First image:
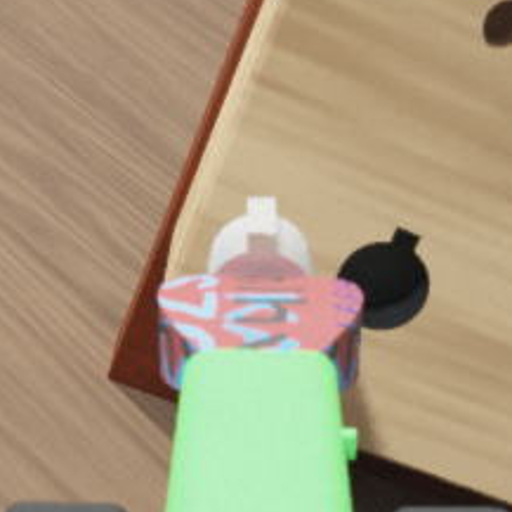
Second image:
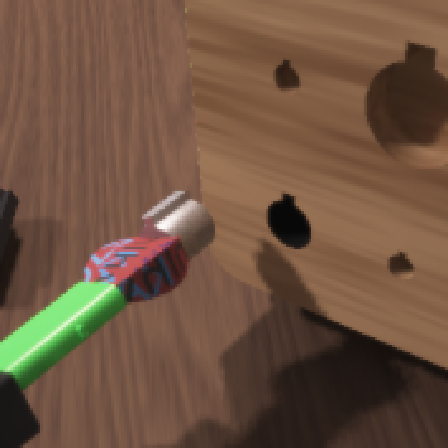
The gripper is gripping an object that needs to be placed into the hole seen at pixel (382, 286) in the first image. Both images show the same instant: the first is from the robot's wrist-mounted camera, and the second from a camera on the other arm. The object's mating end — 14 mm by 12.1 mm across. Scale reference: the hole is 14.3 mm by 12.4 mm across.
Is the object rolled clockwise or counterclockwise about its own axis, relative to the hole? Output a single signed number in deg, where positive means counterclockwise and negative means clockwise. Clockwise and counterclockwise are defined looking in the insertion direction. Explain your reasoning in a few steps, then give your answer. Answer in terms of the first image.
Across its leading end, its midline runs from (212, 260) to (308, 262)
Matched to the hole, that would run from (215, 244) to (304, 279)
So it's rolled about 22° counterclockwise
So: +22
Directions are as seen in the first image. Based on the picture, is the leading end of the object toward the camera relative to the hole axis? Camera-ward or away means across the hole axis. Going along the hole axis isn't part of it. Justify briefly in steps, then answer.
The first image: leading end at (260, 261), hole at (382, 286)
The second image: leading end at (195, 221), hole at (288, 225)
Let g be the gap along the axis, d the offset away from the first image's camera, and s the offset to the right in the first image
s ≈ -14.6 mm
In the first image it looks -6.1 mm out along the axis: 0.38 g + 0.92 d + 0.11 s = -6.1
In the second image it looks 15.4 mm out along the axis: 0.74 g + 0.24 d - 0.62 s = 15.4
Solving: g = 11.7 mm, d = -9.7 mm
So: yes
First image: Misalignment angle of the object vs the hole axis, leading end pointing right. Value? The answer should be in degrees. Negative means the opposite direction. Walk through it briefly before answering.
Leading end at (260, 261)
50 mm back along its center line: (259, 477)
If it were straight, that would be at (259, 477)
The difference has a component of 0.0 px right
At about 11.89 px/mm, that's 0.0 / 11.89 = 0.0 mm
Its back end leans asin(0.0 / 50) = 0° that way
So: 0
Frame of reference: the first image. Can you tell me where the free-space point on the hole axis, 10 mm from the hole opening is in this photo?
(389, 317)
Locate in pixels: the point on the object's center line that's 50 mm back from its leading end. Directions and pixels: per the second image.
(37, 345)
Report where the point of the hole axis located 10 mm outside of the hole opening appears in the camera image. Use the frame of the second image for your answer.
(262, 247)
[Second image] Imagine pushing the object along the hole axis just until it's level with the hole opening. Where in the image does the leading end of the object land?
(226, 197)
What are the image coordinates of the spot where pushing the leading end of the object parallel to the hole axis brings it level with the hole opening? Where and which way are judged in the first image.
(260, 228)
